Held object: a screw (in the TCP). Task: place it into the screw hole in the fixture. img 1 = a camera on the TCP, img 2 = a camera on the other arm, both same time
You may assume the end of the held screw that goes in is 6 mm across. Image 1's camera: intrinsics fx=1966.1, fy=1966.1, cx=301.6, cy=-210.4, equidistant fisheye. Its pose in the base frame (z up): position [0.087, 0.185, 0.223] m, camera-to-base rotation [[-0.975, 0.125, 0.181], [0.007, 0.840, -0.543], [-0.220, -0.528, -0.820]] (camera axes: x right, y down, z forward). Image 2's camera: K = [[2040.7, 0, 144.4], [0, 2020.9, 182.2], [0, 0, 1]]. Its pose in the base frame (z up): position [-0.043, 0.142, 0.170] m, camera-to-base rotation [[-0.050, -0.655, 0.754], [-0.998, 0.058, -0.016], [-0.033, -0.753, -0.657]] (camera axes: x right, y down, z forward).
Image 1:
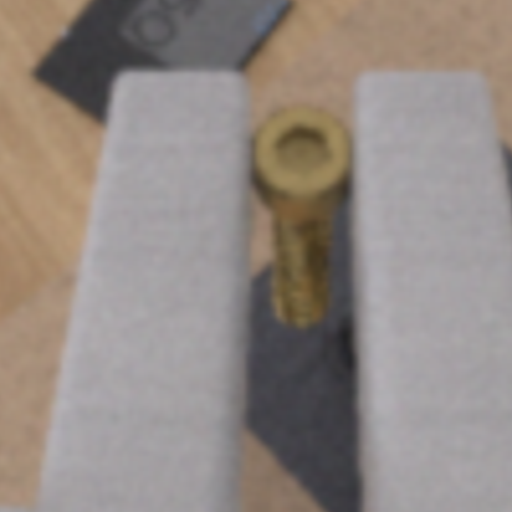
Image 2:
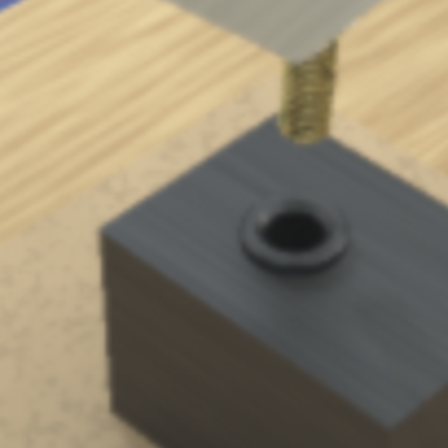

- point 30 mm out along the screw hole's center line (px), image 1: [318, 253]
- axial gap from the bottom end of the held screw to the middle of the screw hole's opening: 10 mm
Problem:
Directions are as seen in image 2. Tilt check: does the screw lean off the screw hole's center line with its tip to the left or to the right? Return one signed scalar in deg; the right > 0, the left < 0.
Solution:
-2
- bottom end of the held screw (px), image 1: [302, 303]
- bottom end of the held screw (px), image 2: [305, 124]
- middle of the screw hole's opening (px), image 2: [294, 226]
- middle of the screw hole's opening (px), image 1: [375, 339]
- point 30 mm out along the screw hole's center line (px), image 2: [298, 12]
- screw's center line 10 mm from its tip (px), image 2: [309, 68]
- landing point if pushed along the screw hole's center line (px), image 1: [321, 328]
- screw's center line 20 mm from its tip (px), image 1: [302, 240]
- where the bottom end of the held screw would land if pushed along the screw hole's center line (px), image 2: [303, 189]
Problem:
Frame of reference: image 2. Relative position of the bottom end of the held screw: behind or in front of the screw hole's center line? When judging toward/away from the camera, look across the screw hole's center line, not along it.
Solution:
behind
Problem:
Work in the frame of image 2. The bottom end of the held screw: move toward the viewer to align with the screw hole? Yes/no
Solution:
yes
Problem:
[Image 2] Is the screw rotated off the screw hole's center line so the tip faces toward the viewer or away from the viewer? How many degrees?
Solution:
13 degrees away
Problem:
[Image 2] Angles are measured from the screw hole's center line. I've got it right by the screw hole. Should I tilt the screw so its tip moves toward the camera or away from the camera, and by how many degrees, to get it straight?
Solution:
Tip toward the camera, 13°
